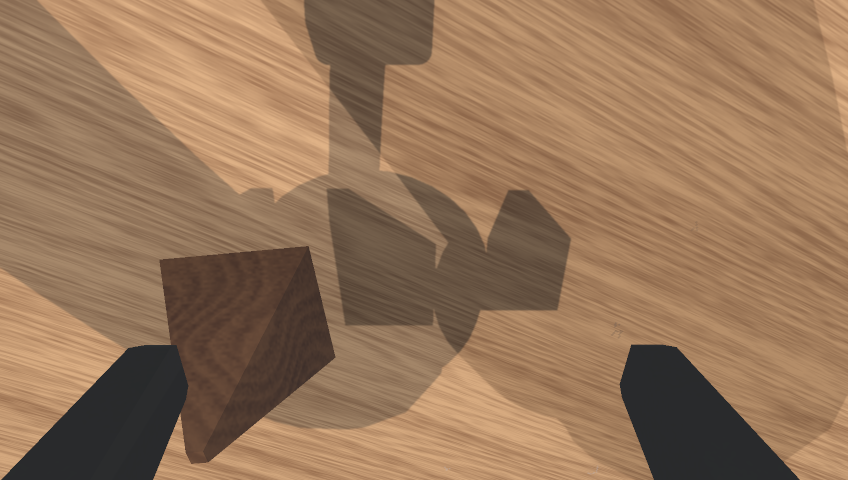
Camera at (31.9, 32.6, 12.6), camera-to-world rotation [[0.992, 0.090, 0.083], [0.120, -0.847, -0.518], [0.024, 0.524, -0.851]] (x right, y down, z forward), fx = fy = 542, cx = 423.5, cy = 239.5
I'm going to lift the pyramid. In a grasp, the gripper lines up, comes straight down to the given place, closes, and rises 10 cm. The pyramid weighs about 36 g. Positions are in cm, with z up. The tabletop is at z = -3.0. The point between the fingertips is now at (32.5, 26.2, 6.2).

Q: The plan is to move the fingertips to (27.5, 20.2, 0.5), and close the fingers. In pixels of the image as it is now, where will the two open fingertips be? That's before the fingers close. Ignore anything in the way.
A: (99, 363) and (341, 362)

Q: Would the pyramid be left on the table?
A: No.

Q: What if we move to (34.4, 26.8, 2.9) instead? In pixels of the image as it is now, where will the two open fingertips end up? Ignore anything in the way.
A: (327, 243) and (665, 244)

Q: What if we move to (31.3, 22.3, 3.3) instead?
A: (190, 394) and (487, 393)
